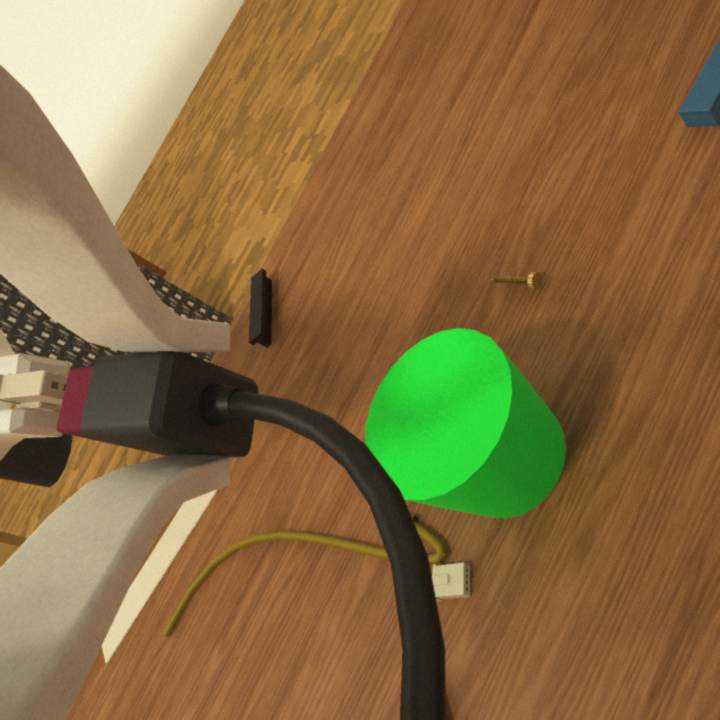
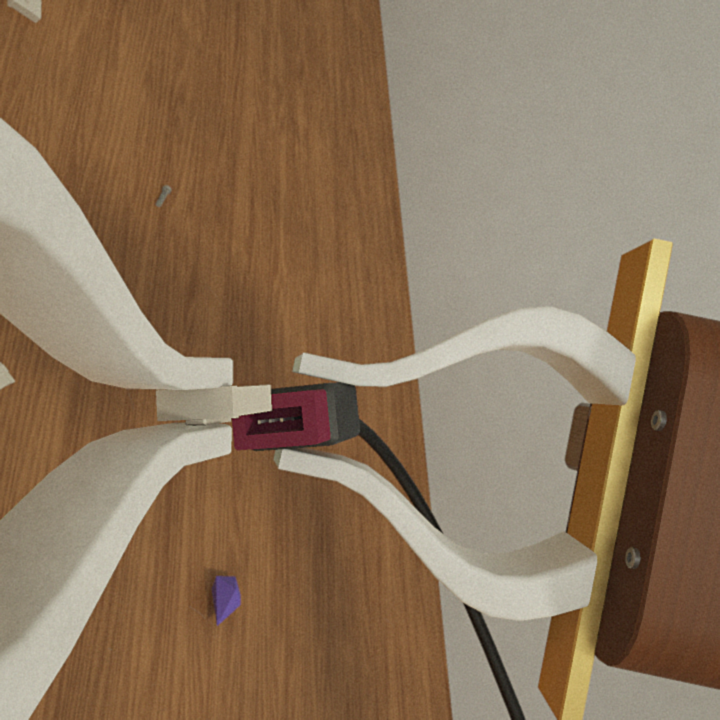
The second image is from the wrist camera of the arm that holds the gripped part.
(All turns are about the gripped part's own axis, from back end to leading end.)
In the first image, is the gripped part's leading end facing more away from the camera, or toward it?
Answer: Toward
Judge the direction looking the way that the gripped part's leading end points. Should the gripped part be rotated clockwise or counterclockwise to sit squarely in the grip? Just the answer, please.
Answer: Clockwise
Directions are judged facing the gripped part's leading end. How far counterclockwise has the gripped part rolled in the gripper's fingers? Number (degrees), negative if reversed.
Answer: -4
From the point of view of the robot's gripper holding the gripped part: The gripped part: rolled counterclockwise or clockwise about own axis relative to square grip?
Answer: Counterclockwise
